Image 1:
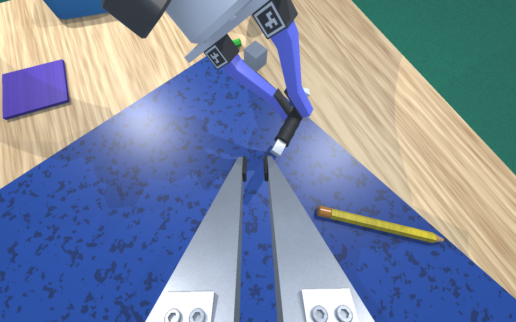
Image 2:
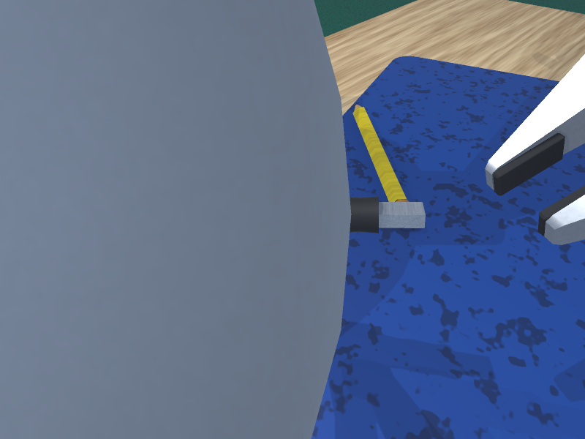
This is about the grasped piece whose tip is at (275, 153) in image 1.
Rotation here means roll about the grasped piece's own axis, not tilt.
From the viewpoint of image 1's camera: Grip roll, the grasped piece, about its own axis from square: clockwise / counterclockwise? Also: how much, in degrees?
Counterclockwise, 28 degrees
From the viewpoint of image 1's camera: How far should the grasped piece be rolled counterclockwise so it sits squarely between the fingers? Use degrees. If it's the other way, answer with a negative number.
-28
